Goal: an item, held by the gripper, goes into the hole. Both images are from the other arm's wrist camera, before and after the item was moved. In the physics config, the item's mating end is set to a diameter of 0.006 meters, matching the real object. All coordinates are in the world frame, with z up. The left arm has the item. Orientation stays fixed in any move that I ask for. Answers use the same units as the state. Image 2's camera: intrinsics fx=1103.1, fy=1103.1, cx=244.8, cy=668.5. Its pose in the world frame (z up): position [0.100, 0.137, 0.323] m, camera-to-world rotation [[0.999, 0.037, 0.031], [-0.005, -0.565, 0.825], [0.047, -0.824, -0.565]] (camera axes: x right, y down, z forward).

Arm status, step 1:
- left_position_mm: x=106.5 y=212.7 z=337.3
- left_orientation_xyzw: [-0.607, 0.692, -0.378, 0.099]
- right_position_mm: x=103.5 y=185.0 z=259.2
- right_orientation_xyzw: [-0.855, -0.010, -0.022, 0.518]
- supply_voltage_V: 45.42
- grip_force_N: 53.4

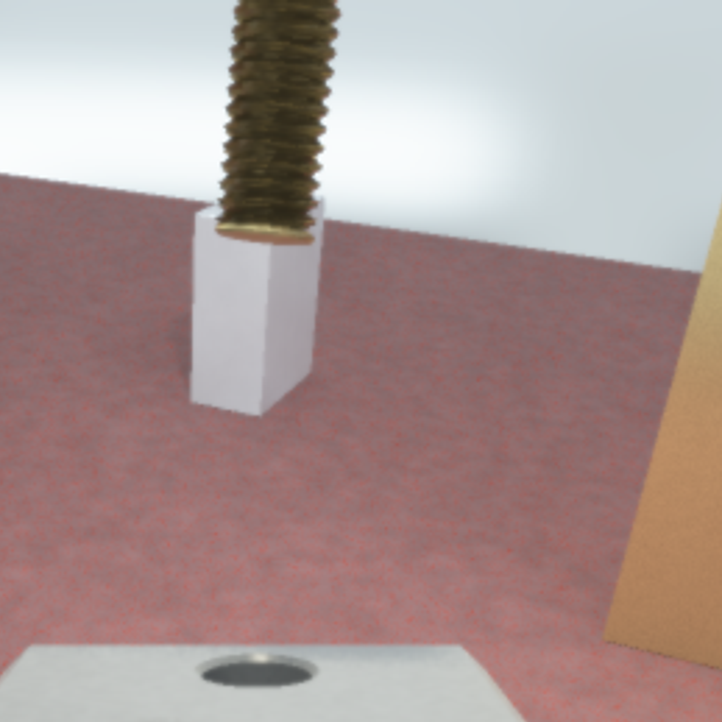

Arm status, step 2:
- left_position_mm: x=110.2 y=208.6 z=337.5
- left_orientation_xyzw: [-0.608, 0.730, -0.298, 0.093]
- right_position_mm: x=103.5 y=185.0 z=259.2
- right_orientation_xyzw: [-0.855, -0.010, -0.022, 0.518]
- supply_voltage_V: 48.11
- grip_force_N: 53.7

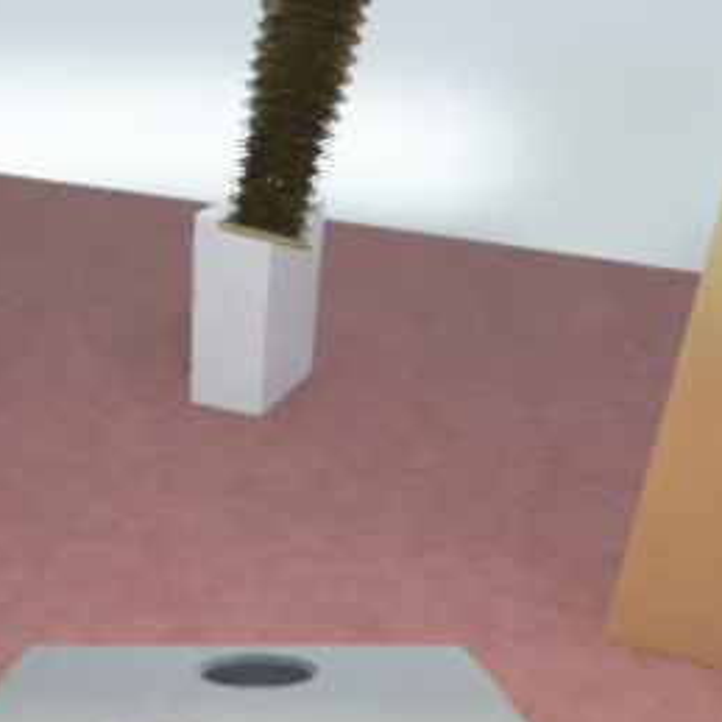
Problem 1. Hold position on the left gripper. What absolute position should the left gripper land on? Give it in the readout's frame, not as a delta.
x=110.2 y=208.6 z=337.5
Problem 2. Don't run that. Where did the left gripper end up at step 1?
x=106.5 y=212.7 z=337.3
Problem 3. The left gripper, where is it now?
x=110.2 y=208.6 z=337.5
